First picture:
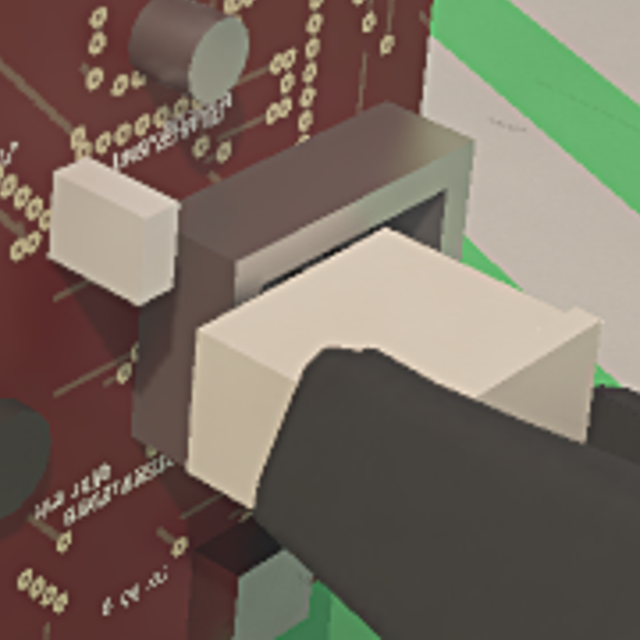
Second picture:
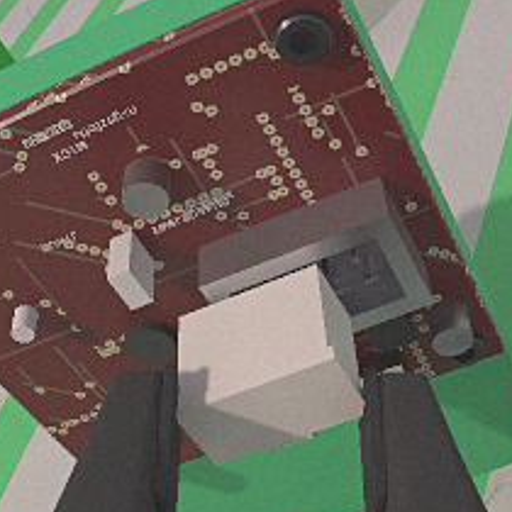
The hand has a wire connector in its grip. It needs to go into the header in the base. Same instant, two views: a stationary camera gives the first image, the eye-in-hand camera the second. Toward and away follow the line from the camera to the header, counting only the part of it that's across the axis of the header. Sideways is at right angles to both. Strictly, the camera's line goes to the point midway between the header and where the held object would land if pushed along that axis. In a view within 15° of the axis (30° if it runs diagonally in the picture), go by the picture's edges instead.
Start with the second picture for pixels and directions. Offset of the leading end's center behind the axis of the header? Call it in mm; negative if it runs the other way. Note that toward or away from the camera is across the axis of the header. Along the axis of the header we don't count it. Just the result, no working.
2.3
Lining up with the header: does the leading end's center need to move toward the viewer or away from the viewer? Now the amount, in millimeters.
toward, 2.3 mm
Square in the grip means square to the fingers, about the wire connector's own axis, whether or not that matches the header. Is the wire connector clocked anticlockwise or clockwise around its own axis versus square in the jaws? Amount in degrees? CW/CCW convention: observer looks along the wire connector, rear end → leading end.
anticlockwise, 26.1 degrees
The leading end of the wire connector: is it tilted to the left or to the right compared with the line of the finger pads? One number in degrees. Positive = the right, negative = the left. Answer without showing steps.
-3.4
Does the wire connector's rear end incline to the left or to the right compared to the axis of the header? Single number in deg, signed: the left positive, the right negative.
0.0
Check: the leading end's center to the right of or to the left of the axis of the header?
left
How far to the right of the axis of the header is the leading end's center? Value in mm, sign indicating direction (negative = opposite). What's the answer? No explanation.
-7.3
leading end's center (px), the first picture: (284, 344)
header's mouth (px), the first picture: (349, 308)
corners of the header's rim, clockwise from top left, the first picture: (261, 285), (447, 188), (430, 329), (247, 434)
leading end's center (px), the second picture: (264, 316)
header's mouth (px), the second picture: (318, 295)
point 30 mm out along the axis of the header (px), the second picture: (343, 483)
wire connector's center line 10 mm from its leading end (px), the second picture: (268, 372)
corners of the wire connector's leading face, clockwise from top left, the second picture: (178, 315), (316, 262), (349, 315), (217, 364)
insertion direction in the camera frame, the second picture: [-0.11, -0.64, 0.76]
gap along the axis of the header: 0.5 mm
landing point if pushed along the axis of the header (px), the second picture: (264, 313)
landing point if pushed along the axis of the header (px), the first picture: (279, 342)
